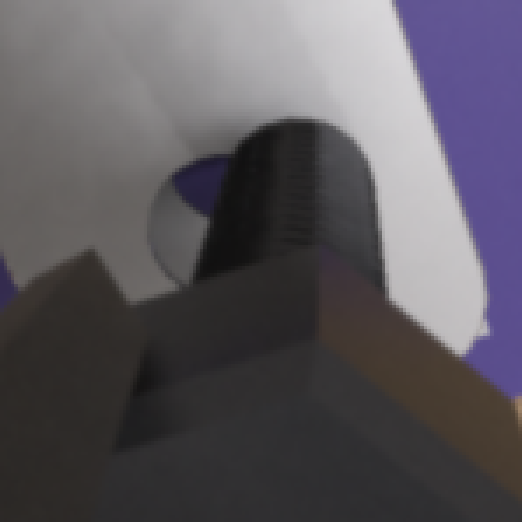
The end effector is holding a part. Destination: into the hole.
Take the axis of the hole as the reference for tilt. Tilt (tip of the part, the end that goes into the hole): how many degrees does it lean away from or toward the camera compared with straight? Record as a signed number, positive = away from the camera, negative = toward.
4°
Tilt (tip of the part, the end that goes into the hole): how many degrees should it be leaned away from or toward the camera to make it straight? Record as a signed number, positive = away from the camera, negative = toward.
-4°
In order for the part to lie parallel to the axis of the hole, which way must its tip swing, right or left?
Left
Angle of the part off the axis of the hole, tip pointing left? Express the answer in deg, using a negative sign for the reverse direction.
-2
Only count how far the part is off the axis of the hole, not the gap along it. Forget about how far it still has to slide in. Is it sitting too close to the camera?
Yes
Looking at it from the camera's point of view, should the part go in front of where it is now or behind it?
behind
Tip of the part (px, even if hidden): (299, 188)
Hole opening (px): (228, 229)
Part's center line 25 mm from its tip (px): (293, 259)
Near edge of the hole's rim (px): (230, 154)
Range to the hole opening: 15.2 cm
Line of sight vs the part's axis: 18°
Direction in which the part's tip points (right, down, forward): [0.00, -0.24, 0.97]
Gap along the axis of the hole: 0.9 mm
